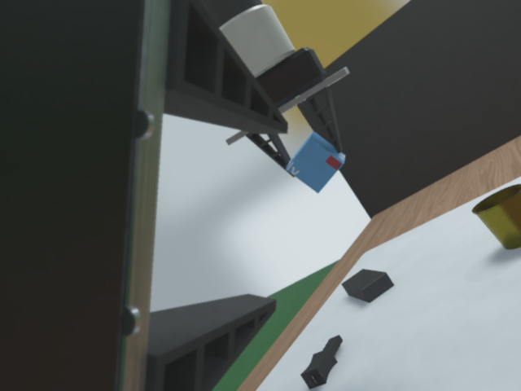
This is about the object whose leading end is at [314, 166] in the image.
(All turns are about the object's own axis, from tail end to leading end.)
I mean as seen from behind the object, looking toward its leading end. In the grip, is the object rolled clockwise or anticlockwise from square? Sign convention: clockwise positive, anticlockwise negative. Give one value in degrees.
+22
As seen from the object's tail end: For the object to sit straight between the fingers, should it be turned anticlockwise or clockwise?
Anticlockwise
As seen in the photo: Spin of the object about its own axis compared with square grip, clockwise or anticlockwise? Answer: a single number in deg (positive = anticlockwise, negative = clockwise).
+22
